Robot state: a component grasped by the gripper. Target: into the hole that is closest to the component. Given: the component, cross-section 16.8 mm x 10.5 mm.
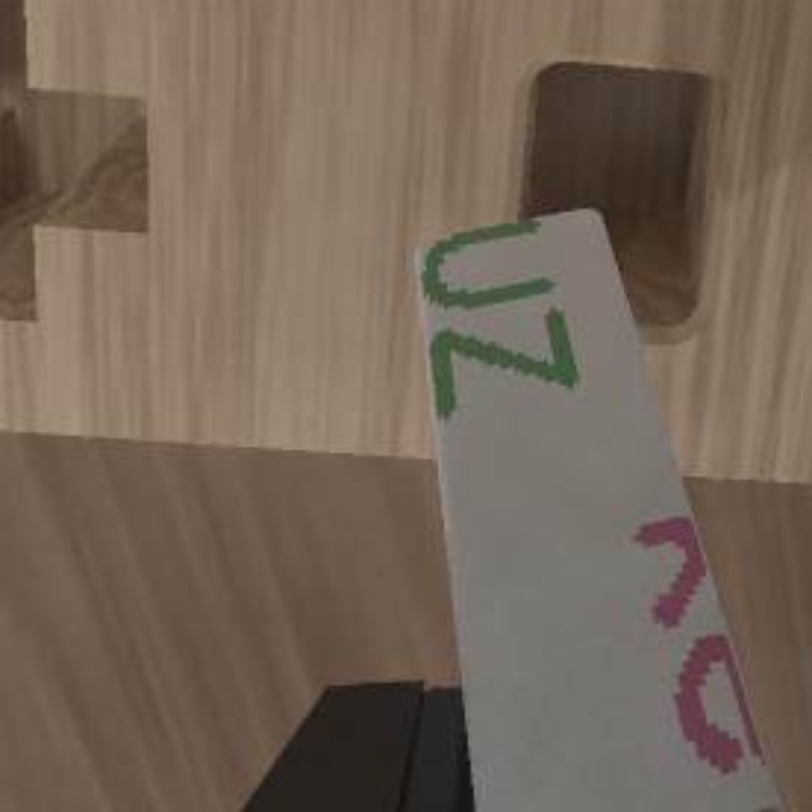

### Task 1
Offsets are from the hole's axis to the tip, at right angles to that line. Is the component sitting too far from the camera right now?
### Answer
Yes
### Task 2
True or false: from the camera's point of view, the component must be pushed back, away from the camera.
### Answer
False
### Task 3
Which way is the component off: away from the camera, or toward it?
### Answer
away
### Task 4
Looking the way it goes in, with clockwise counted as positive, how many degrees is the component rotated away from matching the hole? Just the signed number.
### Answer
-8
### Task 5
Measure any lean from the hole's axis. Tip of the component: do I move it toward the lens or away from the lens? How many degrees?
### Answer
Away from the lens, 16°
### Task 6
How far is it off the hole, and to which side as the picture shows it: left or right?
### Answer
5.8 mm to the left
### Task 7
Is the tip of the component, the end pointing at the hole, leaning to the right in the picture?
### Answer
No
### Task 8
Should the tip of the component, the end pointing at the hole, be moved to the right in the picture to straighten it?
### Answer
Yes
